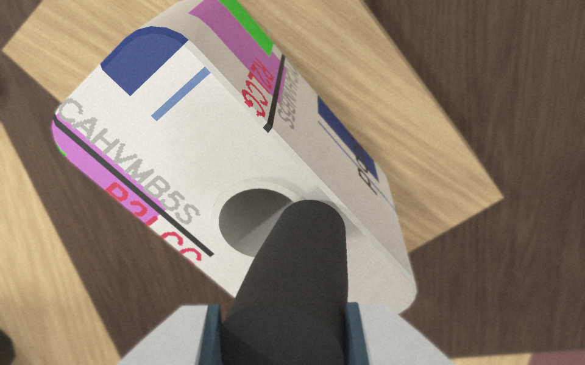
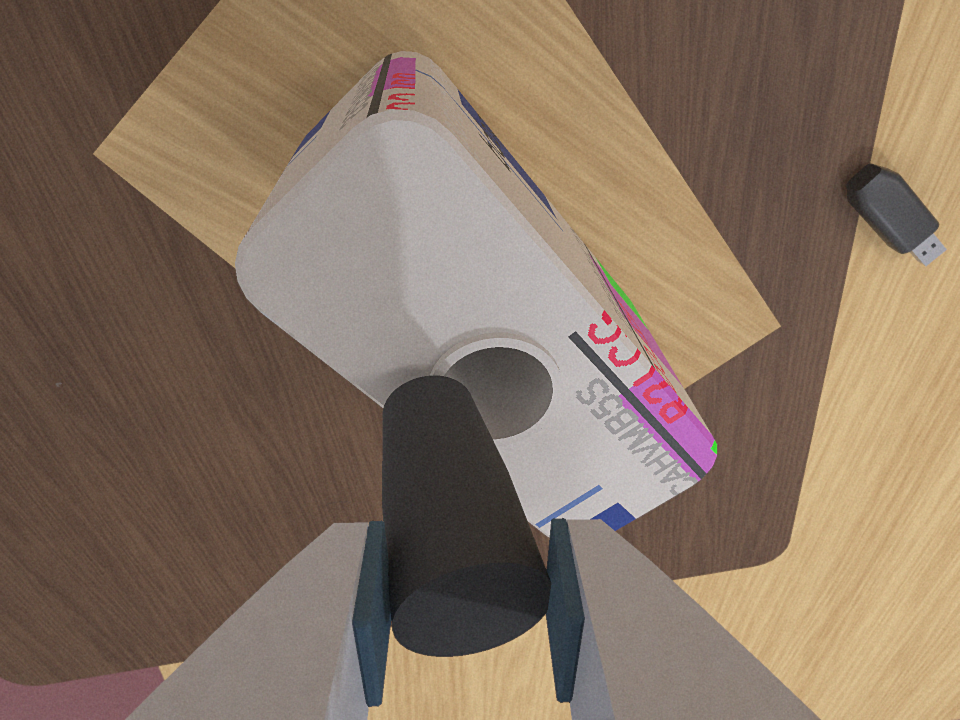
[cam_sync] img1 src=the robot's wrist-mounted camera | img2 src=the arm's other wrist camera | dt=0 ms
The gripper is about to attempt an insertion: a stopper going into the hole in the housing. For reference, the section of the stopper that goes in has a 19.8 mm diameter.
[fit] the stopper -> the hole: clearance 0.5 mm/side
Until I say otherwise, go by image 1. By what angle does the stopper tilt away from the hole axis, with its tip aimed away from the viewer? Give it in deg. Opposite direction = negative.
3

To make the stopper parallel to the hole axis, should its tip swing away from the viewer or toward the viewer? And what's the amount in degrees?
toward, 3 degrees

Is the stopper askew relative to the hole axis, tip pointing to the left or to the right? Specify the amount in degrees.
right, 8 degrees

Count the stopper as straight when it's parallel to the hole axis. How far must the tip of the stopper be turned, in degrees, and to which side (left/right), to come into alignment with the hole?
8 degrees, left

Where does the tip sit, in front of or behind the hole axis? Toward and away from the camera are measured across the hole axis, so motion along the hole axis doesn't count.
in front

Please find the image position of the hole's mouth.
(261, 225)

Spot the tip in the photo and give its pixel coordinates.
(311, 229)

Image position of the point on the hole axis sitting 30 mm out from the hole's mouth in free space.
(245, 319)

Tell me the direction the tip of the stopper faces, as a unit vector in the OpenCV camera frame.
[0.17, -0.44, 0.88]

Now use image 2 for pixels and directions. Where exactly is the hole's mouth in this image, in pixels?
(495, 395)

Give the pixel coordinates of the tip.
(428, 411)

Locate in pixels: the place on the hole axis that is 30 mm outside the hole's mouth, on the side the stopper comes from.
(518, 526)

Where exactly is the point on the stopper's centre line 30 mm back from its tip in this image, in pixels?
(461, 556)

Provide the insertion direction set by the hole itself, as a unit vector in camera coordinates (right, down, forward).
[-0.08, -0.56, 0.83]

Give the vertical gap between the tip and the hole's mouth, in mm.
2.5 mm

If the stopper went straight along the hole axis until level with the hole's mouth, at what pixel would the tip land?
(428, 402)

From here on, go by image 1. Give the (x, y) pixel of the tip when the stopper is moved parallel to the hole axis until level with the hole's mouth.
(311, 223)

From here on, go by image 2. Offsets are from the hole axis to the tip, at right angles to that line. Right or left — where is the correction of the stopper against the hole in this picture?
Right

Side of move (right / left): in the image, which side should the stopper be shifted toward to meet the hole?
Right
